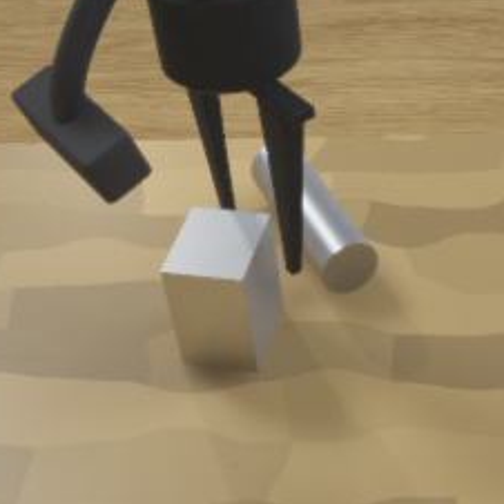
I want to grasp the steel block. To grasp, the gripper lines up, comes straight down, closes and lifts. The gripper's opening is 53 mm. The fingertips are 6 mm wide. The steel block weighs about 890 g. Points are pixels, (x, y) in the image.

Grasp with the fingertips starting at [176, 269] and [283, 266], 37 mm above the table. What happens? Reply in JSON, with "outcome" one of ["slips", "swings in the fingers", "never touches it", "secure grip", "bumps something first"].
{"outcome": "secure grip"}
